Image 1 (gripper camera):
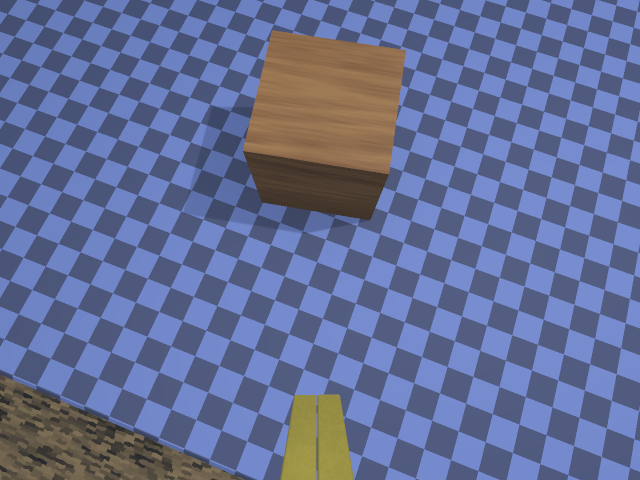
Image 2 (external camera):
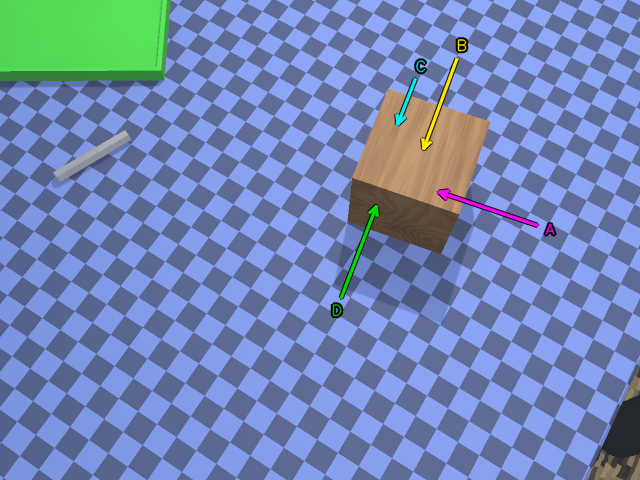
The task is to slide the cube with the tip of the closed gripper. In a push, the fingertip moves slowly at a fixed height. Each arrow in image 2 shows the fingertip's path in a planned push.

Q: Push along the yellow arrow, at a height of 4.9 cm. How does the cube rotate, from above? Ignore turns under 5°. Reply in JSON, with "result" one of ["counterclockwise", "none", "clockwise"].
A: {"result": "none"}
